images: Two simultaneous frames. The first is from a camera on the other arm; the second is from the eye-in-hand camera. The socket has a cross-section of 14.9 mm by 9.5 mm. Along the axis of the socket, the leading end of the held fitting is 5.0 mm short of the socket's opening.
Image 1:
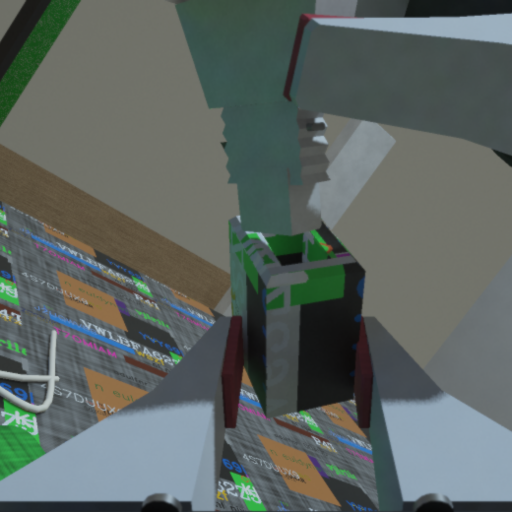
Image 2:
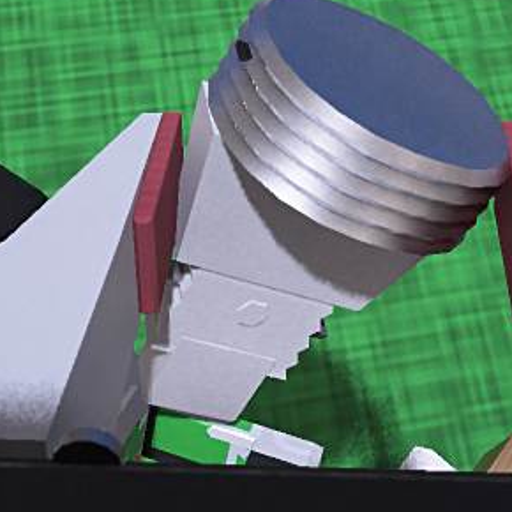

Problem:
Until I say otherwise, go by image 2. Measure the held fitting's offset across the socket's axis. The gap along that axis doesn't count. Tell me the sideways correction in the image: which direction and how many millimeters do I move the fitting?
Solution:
Right, 2 mm
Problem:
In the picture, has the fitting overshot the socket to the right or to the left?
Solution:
It has overshot to the left.
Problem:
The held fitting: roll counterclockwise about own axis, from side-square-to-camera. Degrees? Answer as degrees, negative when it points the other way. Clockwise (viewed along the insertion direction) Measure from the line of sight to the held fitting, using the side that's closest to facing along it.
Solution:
30
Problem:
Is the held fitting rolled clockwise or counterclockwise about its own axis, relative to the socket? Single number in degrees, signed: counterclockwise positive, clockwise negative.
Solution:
28
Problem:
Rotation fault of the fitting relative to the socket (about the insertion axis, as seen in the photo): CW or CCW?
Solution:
CCW
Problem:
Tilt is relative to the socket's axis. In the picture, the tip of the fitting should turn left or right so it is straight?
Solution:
right
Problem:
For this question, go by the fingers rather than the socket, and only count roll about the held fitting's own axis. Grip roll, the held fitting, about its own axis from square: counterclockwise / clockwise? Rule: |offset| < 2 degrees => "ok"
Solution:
Counterclockwise
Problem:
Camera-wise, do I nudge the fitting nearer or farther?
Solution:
nearer
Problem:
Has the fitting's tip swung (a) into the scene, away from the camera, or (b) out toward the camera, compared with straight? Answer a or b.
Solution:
a
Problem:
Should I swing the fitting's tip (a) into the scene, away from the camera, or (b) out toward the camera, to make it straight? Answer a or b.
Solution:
b
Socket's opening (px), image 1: [293, 243]
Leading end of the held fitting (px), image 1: [281, 229]
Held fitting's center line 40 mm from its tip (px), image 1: [262, 2]
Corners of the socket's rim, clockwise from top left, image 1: [260, 230], [303, 224], [329, 258], [282, 265]
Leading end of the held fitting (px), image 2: [184, 390]
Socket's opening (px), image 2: [190, 443]
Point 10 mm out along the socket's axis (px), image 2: [202, 381]
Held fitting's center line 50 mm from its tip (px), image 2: [373, 100]
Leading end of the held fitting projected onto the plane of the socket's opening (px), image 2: [178, 420]
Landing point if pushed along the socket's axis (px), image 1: [280, 253]
